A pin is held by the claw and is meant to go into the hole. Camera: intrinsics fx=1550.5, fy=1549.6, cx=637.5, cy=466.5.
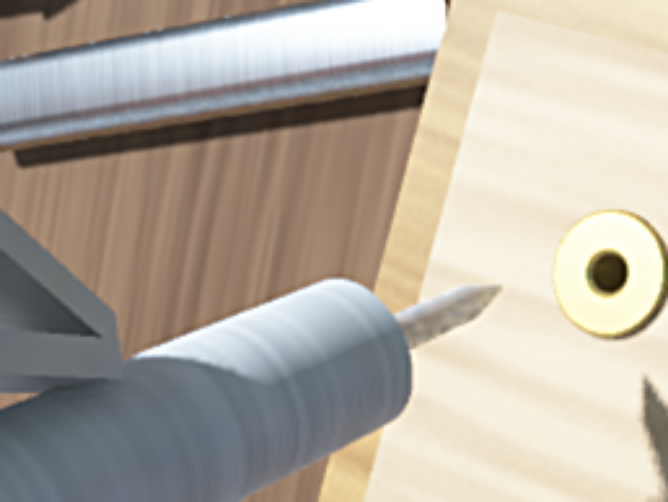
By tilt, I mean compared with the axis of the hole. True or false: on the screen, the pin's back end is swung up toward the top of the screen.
False
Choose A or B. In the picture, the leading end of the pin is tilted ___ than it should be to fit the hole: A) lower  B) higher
B
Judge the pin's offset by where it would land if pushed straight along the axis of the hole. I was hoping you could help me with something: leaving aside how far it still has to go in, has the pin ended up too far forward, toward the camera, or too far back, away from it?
back
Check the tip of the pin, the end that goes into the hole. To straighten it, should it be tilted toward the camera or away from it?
Away from it
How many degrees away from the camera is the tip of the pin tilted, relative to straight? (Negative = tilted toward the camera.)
-7°
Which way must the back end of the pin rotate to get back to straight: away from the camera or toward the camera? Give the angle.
Toward the camera, 7°
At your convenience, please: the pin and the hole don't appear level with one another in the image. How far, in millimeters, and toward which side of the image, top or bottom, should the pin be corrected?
Toward the top, 3 mm
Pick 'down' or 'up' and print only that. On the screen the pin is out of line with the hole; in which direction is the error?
down
